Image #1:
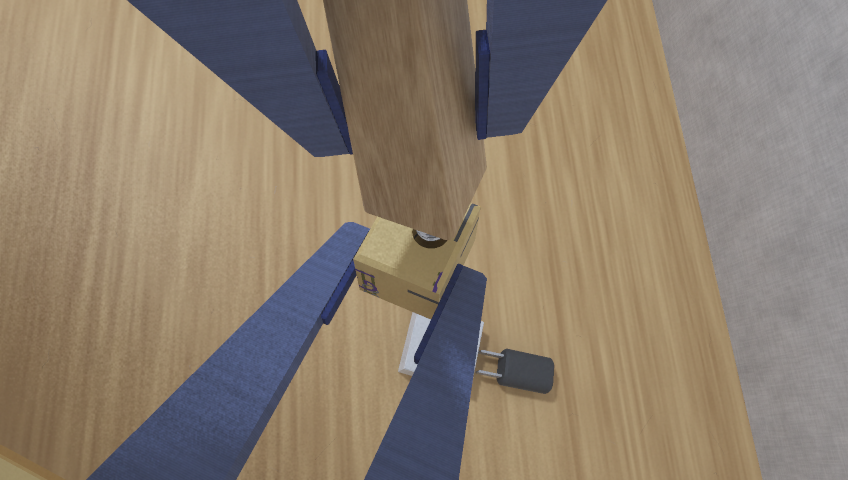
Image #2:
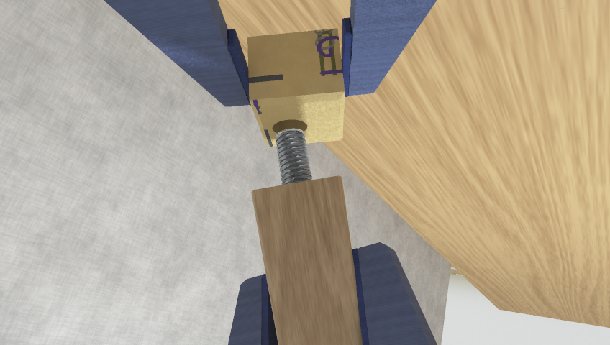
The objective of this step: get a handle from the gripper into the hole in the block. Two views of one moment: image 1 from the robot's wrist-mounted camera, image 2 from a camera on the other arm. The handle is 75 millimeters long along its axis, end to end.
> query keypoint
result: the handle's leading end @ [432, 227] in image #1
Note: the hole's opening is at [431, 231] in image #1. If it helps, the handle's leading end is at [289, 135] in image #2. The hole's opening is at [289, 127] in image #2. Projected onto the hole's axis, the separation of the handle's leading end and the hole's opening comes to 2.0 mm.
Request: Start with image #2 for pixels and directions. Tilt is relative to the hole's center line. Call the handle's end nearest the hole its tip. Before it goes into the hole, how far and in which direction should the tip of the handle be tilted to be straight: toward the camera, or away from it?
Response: 3.0° toward the camera
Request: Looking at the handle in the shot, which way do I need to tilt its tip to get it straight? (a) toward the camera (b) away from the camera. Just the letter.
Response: a
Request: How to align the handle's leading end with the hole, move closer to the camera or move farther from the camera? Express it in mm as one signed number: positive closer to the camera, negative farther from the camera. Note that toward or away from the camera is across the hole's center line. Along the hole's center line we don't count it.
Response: +0.2
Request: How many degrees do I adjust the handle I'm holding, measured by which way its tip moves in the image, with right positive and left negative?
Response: 4.8°
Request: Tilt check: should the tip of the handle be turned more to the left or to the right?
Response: right
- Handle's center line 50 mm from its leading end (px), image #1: [409, 79]
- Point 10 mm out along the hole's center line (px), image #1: [431, 210]
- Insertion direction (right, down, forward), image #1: [-0.01, 0.48, 0.88]
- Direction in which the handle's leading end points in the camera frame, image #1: [0.09, 0.48, 0.87]
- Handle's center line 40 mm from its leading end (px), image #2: [314, 290]
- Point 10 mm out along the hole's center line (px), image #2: [292, 163]
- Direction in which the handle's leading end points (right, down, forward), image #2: [-0.15, -0.91, 0.38]
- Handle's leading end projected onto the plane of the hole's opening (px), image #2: [289, 127]
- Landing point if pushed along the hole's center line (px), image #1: [432, 231]
